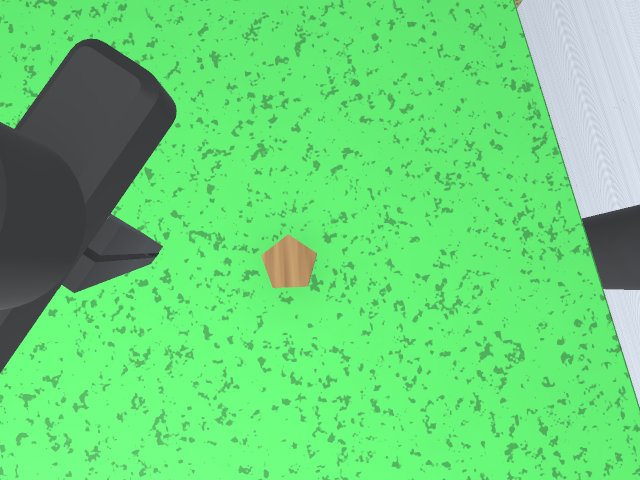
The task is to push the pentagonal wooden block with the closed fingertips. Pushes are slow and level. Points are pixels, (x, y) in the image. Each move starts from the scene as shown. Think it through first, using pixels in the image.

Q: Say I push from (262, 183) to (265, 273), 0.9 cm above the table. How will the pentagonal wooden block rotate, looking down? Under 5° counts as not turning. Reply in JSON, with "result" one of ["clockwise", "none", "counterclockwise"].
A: Center of mass: (290, 263)
Looking along the push, its line passes 1.7 cm right of the center of mass.
Pushing on the right turns it counterclockwise.
Answer: {"result": "counterclockwise"}

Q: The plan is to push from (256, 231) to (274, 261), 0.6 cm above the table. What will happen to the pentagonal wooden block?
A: Center of mass: (290, 263)
Looking along the push, its line passes 0.8 cm right of the center of mass.
Pushing on the right turns it counterclockwise.
Answer: It slides, and turns counterclockwise by about 20° (seen from above).

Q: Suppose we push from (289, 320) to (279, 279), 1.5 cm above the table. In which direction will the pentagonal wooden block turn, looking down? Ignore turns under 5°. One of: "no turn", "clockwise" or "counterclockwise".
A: Center of mass: (290, 263)
Looking along the push, its line passes 1.0 cm left of the center of mass.
Pushing on the left turns it clockwise.
Answer: clockwise

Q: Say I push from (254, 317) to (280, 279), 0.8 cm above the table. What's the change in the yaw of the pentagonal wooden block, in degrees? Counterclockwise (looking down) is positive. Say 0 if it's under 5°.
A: Center of mass: (290, 263)
The line of the push goes through the center of mass.
That leaves almost no lever to turn it.
Answer: 0

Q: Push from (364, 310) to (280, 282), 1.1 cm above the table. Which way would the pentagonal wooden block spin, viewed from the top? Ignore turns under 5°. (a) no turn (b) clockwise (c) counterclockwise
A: Center of mass: (290, 263)
Looking along the push, its line passes 1.4 cm left of the center of mass.
Pushing on the left turns it clockwise.
Answer: b
